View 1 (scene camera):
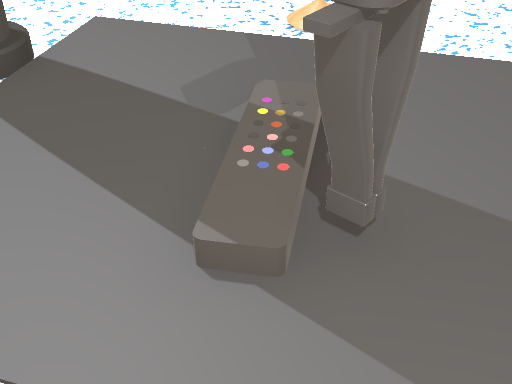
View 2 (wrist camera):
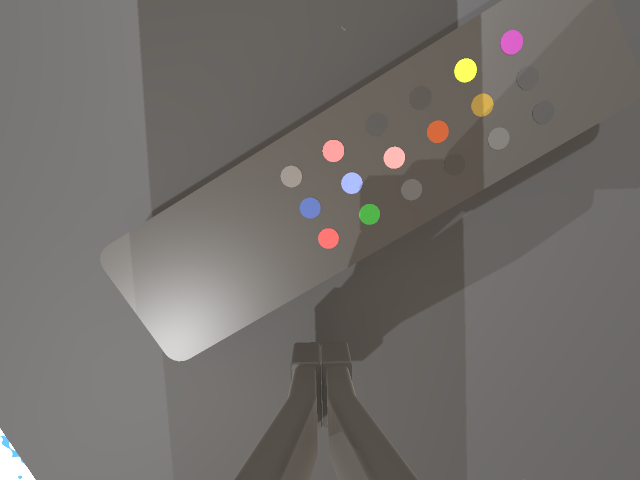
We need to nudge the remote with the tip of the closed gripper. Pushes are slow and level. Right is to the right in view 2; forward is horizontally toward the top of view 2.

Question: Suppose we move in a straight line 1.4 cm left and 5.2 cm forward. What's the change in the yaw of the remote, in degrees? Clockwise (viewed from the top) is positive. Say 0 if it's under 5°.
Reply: 19
